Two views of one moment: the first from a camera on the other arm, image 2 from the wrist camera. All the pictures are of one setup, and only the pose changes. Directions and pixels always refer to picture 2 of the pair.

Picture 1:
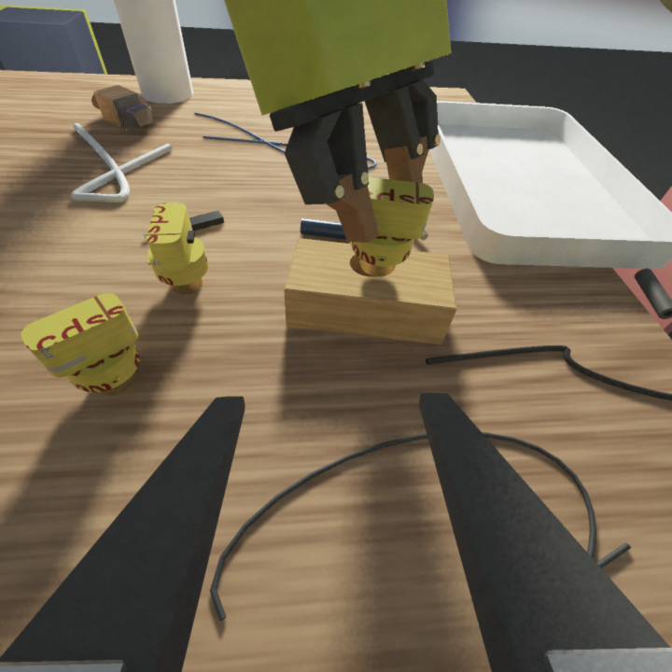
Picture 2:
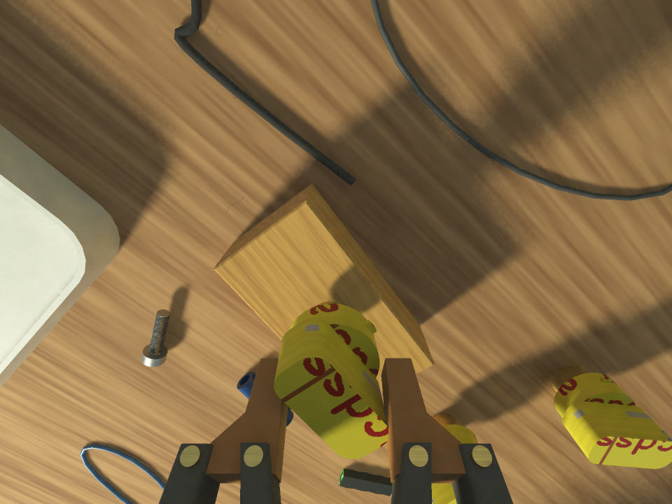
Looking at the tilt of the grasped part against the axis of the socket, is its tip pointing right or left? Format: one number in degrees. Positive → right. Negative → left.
-2.4
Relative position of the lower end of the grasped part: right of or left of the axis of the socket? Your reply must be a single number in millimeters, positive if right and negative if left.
2.7

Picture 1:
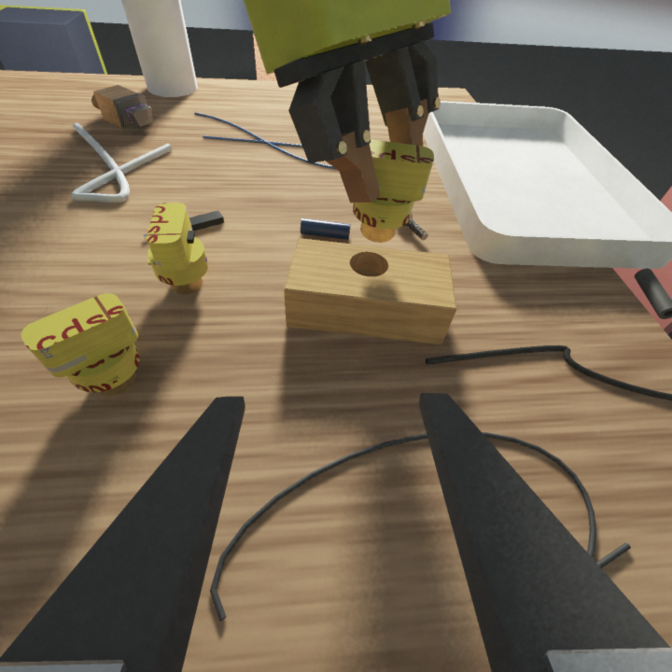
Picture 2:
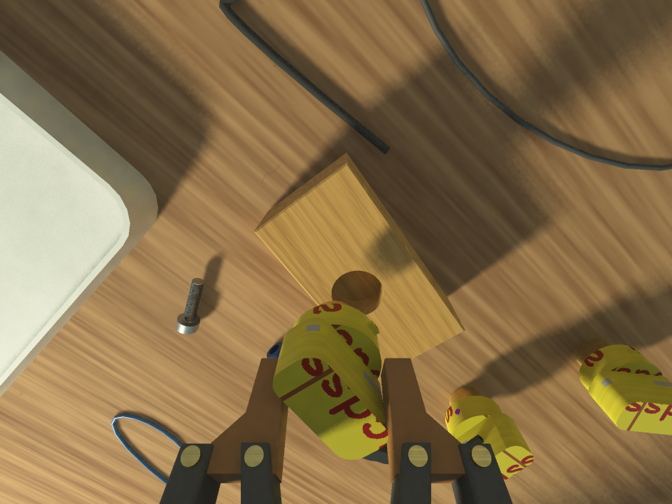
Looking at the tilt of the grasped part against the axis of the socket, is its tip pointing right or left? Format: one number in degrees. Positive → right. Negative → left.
-0.6
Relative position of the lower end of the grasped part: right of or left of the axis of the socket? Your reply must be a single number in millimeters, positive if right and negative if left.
-9.5

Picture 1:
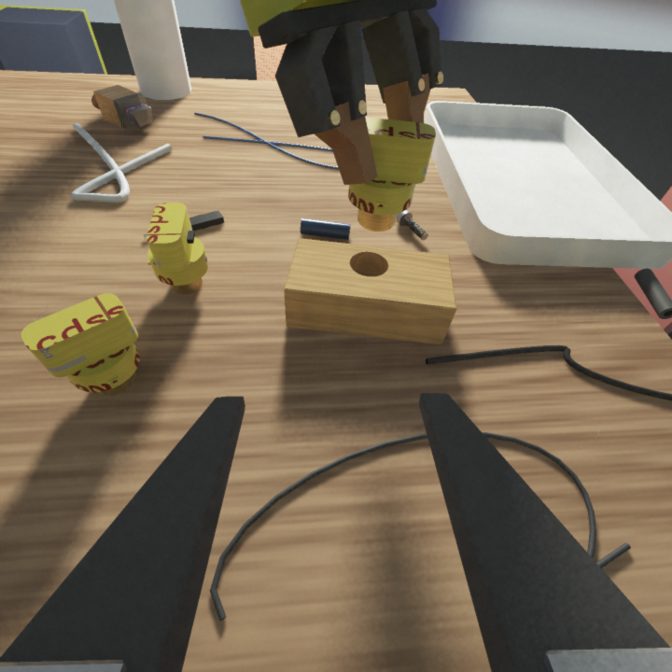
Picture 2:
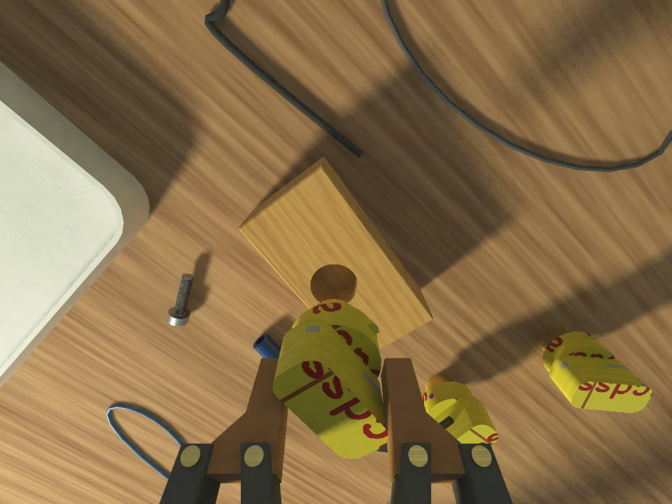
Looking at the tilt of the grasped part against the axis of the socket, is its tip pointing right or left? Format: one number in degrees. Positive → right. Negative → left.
0.0
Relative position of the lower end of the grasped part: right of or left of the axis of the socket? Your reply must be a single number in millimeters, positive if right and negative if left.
0.0

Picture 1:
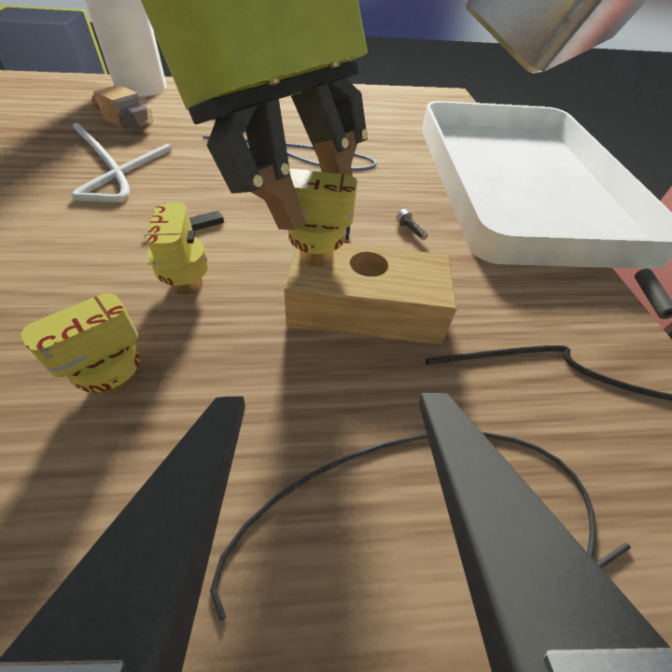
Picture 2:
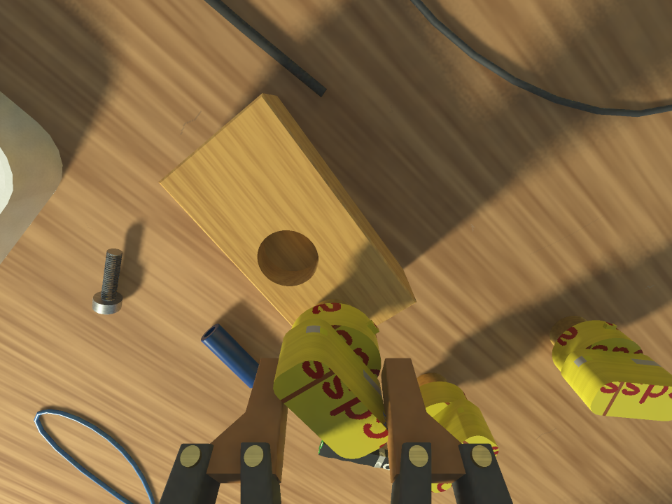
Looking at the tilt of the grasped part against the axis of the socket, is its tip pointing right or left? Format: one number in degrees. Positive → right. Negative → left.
-0.3
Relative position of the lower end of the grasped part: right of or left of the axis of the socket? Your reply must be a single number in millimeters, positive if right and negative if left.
19.5
